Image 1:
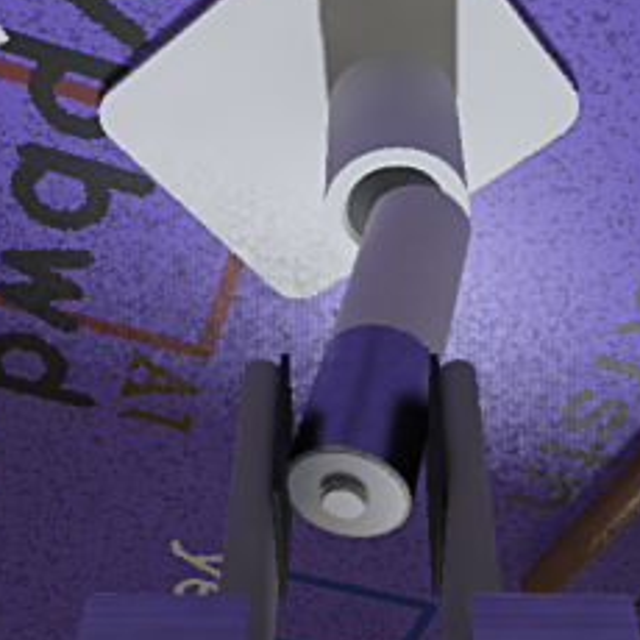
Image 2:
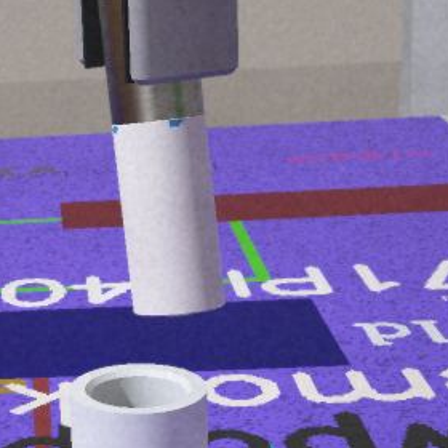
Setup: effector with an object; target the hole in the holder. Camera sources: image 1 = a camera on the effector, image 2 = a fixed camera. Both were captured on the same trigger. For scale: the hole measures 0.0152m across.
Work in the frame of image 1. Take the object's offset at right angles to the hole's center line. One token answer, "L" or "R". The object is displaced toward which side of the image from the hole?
R
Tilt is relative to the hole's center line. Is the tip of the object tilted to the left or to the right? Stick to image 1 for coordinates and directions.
The tip is tilted to the right.
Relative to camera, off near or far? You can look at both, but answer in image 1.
Near
